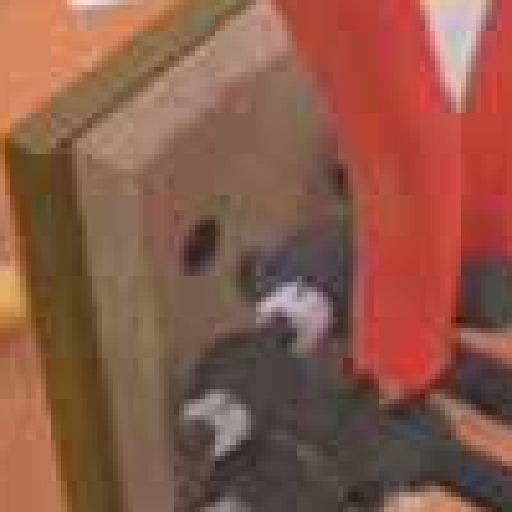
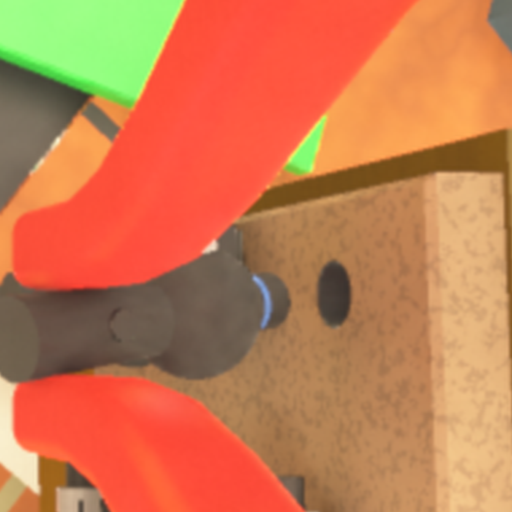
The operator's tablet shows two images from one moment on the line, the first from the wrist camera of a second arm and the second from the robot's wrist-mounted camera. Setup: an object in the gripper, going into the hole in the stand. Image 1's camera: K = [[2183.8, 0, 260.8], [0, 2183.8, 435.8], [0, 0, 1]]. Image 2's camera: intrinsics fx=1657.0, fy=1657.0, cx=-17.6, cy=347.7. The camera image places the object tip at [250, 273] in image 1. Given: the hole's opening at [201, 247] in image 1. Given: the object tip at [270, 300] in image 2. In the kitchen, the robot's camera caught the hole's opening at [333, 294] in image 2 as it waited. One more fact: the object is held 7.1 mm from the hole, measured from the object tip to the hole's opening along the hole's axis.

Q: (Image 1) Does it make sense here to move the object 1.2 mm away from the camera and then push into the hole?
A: No. That move goes the wrong way. Tilt the object's rear end 16 degrees down in the image and 9 degrees away from the camera, pivoting on its leading end. Move the object 1.2 mm toward the camera. Then guide it straight in.
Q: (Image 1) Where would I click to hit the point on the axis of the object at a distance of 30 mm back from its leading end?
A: [462, 291]
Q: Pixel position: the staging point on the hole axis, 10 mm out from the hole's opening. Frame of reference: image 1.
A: [266, 277]
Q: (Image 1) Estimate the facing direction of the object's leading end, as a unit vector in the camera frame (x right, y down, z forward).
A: [-0.80, -0.11, 0.59]
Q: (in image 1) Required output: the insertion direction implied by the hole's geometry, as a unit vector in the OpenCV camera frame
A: [-0.79, -0.40, 0.47]
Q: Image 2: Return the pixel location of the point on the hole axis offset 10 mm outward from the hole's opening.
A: [251, 295]
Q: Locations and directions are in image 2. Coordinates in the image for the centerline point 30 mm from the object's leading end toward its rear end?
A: [55, 333]
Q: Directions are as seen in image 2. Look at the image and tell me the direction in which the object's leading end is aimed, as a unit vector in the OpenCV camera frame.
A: [0.80, -0.12, 0.58]
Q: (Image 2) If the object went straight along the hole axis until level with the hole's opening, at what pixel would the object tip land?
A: [328, 299]
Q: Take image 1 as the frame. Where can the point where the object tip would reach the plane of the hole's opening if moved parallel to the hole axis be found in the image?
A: [204, 252]
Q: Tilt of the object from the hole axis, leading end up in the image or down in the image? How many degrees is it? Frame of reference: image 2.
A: up, 5 degrees
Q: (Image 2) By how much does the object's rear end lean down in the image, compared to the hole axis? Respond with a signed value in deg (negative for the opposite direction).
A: 5
